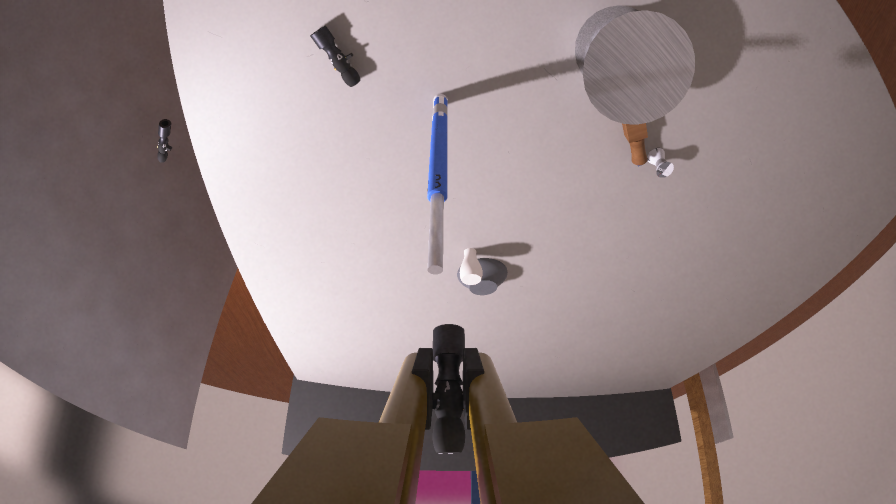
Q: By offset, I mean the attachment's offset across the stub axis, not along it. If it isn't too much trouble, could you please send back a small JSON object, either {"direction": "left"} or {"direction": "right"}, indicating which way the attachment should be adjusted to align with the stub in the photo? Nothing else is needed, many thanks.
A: {"direction": "left"}

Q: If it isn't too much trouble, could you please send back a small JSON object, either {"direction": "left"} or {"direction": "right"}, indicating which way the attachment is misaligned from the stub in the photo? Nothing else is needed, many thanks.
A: {"direction": "right"}

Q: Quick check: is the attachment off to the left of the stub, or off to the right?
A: It's off to the right.

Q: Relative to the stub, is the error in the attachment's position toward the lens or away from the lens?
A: Away from the lens
